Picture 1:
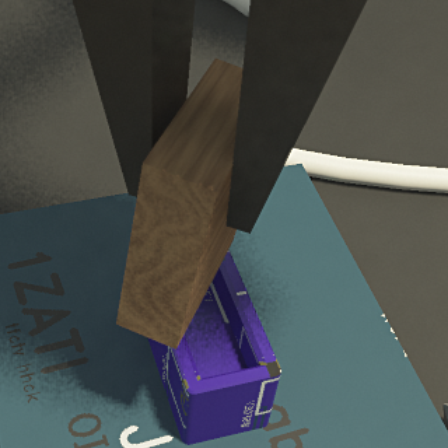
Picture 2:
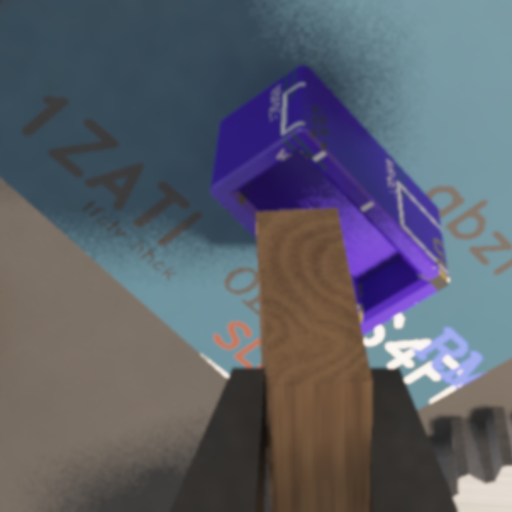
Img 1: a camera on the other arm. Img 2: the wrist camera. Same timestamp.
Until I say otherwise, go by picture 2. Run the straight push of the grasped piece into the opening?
No. Swing the grasped piece's back end 5° left and 4° to the far side, pivoting on its leading end. Twist it 38° counterclockwise, as seen from its back end. Move the grasped piece 0.48 cm right and 0.34 cm to the near side. Then push it straight in.
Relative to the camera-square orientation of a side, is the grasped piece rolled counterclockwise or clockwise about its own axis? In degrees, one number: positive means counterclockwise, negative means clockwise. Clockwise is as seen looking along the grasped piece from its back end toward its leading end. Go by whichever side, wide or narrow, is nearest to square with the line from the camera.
-5
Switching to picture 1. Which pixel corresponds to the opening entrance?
[206, 306]
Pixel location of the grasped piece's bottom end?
[177, 280]
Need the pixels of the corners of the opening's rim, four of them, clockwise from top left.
[156, 255], [211, 245], [261, 362], [201, 375]
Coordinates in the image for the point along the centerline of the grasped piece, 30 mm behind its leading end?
[210, 145]
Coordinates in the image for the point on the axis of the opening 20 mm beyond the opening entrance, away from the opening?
[215, 231]
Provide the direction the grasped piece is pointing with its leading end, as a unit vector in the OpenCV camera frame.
[-0.16, 0.61, 0.77]
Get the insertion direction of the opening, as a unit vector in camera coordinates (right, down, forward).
[-0.05, 0.60, 0.80]
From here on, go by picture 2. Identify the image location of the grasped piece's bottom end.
[298, 297]
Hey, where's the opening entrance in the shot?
[332, 239]
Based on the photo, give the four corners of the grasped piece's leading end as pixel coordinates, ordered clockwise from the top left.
[255, 212], [337, 207], [337, 376], [261, 381]
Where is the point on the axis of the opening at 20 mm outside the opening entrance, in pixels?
[334, 334]
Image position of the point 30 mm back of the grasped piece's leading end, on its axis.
[318, 454]
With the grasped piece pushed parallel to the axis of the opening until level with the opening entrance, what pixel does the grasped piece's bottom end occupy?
[299, 257]
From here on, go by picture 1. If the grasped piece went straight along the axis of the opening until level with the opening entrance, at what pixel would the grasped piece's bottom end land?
[175, 311]
